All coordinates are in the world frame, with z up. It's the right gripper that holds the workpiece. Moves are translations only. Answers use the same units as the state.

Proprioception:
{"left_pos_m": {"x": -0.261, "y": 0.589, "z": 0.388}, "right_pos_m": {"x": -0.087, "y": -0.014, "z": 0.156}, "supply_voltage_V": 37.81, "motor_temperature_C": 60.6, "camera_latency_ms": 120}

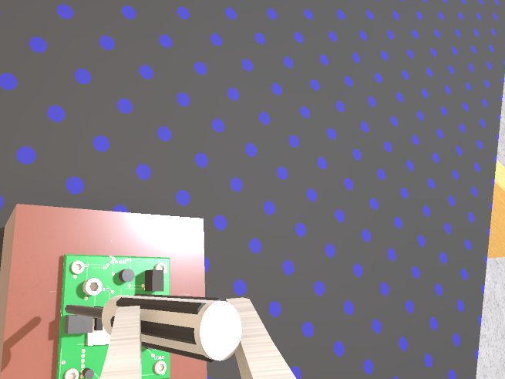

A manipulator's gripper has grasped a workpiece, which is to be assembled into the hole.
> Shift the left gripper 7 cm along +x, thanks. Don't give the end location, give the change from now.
{"x": 0.070, "y": 0.000, "z": 0.000}

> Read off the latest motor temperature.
60.6 C
